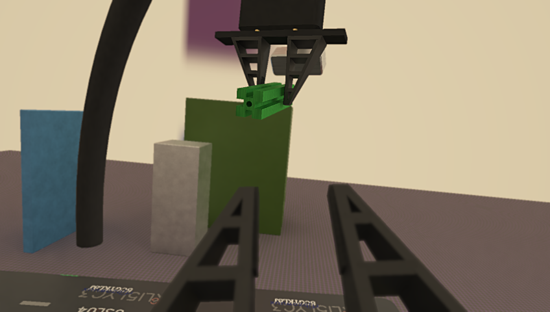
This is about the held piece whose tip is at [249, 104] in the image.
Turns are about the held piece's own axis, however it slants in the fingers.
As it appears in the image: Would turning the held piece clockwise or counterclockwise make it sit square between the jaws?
counterclockwise
